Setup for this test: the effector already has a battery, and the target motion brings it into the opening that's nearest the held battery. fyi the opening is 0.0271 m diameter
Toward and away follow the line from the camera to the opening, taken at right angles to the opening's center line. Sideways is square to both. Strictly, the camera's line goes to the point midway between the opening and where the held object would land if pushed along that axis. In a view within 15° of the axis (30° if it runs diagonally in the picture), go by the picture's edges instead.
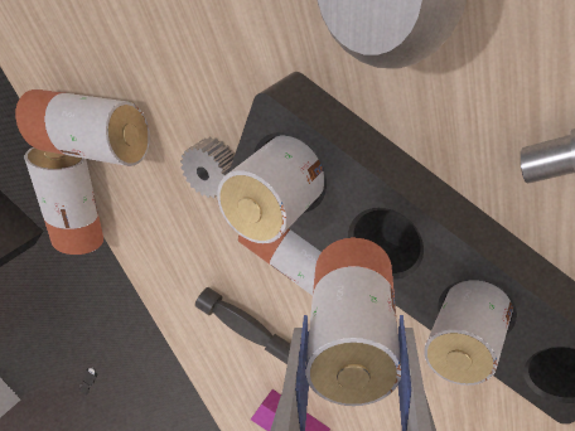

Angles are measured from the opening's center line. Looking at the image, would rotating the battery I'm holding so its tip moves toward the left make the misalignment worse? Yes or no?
Yes
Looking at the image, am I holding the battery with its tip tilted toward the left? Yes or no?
Yes
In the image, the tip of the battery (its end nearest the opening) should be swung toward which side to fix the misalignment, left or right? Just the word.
right
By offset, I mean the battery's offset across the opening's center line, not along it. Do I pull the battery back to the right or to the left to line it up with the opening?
right
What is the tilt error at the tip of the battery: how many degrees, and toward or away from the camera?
12° away from the camera
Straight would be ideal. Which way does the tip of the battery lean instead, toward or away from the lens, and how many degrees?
Away from the lens, 12°
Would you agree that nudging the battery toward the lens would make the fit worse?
Yes
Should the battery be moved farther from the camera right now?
Yes
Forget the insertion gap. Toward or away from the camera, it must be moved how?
Away from the camera
